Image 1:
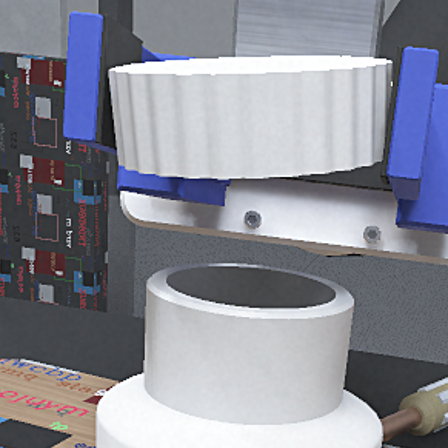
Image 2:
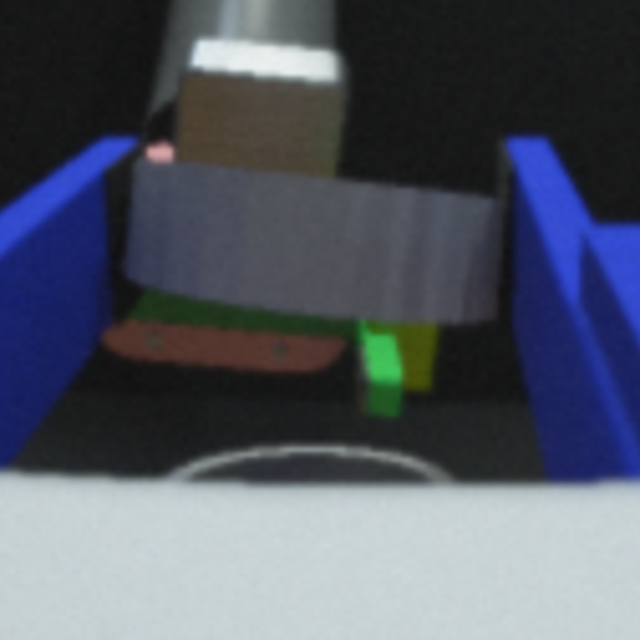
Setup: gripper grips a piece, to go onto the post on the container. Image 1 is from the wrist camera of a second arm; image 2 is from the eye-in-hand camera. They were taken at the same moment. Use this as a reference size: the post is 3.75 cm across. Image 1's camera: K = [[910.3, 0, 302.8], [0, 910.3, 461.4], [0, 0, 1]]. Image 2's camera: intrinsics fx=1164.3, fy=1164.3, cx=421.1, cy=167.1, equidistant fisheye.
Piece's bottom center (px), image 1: [255, 155]
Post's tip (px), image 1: [251, 285]
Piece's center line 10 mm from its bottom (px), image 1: [252, 90]
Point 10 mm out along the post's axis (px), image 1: [255, 229]
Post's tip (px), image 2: [306, 488]
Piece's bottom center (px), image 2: [309, 294]
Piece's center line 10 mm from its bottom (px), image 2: [318, 211]
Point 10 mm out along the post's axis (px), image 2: [305, 407]
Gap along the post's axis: 22.9 mm
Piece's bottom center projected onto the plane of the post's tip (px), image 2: [312, 476]
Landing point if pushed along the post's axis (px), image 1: [245, 291]

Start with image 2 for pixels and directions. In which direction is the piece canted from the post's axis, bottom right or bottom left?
Left

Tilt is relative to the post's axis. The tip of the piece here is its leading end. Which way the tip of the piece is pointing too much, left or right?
It points too much to the left.

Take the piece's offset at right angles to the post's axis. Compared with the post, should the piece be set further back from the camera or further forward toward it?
Further forward

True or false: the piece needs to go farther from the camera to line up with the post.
False

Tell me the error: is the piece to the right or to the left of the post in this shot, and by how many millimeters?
To the right, 0.7 millimeters

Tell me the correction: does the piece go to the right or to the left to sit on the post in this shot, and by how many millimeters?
To the left, 0.7 millimeters

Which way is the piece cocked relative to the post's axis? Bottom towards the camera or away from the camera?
Towards

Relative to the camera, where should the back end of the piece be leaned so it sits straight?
Toward the camera
